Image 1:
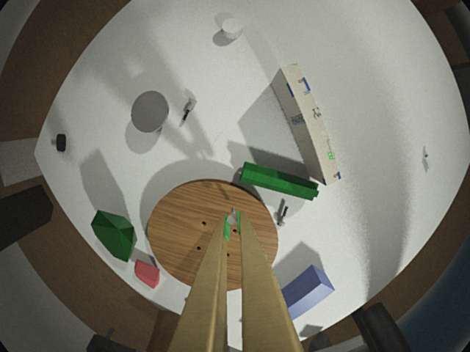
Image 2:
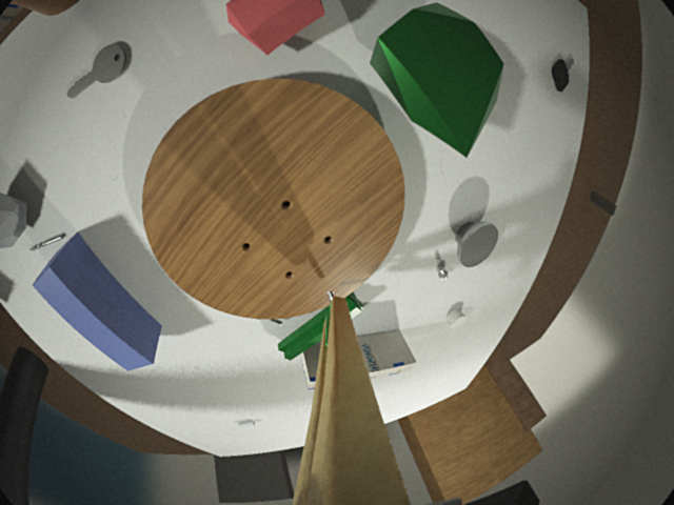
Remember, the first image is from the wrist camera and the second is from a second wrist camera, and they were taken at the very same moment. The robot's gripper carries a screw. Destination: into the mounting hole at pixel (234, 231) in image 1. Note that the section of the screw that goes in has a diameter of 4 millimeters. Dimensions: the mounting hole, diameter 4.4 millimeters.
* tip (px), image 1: (233, 209)
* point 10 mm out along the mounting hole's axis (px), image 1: (234, 236)
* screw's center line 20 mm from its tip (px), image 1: (232, 218)
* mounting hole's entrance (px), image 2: (289, 275)
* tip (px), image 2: (329, 293)
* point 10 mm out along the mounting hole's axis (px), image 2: (291, 285)
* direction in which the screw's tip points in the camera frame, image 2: [-0.26, -0.57, 0.78]
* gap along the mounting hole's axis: 6.9 mm
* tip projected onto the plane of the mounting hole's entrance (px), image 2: (327, 286)
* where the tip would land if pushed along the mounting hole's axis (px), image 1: (233, 206)
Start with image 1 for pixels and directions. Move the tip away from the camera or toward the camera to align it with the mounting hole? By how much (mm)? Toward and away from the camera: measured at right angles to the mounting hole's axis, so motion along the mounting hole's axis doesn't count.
away, 28.9 mm
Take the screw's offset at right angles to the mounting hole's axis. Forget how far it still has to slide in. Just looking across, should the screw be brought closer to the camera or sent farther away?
farther away
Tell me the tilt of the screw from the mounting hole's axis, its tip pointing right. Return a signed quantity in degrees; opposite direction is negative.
0
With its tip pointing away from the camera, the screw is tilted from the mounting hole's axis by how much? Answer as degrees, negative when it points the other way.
0
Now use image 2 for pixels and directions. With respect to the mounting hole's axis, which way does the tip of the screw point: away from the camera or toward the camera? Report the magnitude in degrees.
Can't tell exactly from this view: probably between 23° toward and 19° away. I'd look again from closer, or from another side.
